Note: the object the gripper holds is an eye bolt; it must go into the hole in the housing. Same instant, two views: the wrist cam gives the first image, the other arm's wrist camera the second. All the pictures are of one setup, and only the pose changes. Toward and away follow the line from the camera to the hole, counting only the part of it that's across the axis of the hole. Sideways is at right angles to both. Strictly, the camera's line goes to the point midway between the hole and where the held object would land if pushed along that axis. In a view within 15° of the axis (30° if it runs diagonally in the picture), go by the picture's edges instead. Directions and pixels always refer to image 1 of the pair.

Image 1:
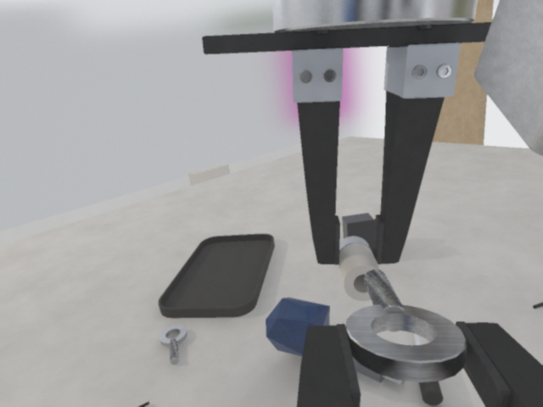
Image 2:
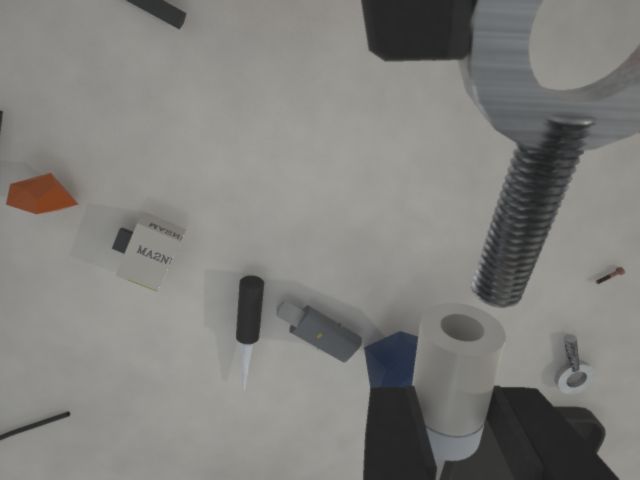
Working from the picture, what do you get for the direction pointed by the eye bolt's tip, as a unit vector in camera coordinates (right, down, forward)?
[0.09, -0.16, 0.98]

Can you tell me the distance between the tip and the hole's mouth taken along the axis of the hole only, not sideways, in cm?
1.64 cm

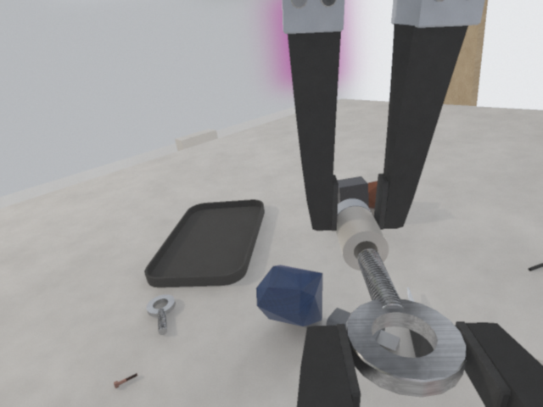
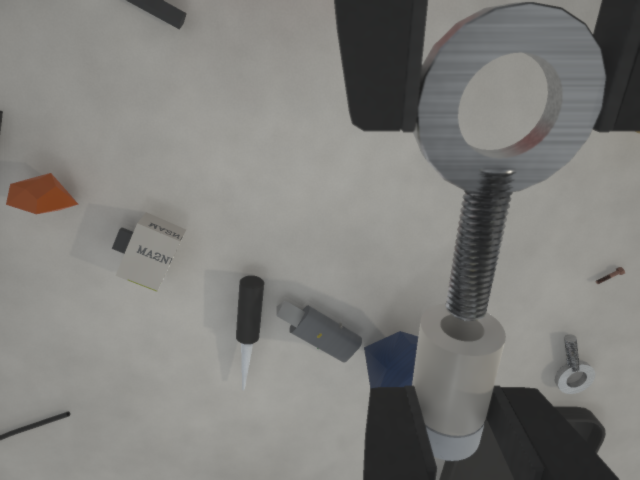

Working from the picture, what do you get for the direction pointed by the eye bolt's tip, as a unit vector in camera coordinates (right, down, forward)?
[0.02, -0.39, 0.92]

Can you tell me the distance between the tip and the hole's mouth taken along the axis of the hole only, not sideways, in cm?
0.44 cm
